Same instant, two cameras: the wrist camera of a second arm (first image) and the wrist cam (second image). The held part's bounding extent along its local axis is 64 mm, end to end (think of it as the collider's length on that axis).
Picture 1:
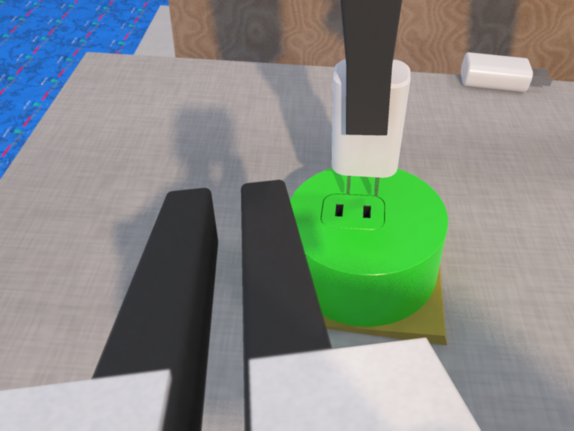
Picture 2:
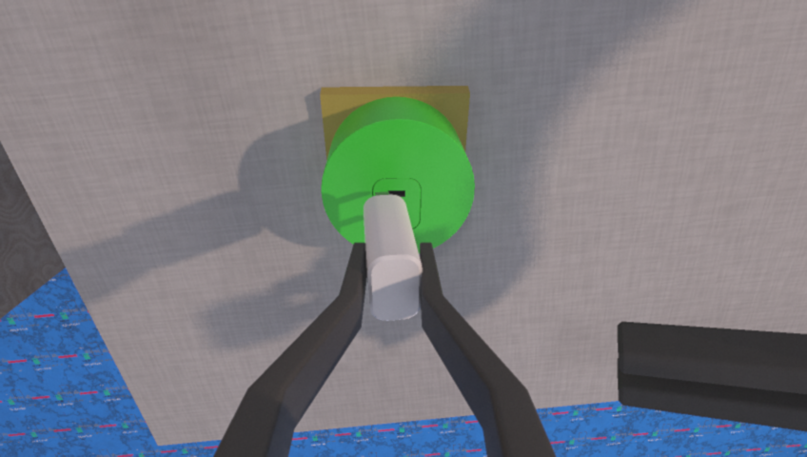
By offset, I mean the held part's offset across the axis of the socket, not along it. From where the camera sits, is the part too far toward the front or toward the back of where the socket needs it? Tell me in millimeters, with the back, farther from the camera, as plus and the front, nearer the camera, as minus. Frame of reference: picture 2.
-4 mm
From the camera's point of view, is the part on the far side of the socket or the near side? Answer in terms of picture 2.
The near side
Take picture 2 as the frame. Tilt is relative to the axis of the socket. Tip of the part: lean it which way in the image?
Right
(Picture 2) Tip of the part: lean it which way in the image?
Right
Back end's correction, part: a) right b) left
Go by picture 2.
b
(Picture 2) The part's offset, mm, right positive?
-7 mm
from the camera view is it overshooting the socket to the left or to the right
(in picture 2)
to the left
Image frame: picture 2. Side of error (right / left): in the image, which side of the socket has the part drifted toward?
Left
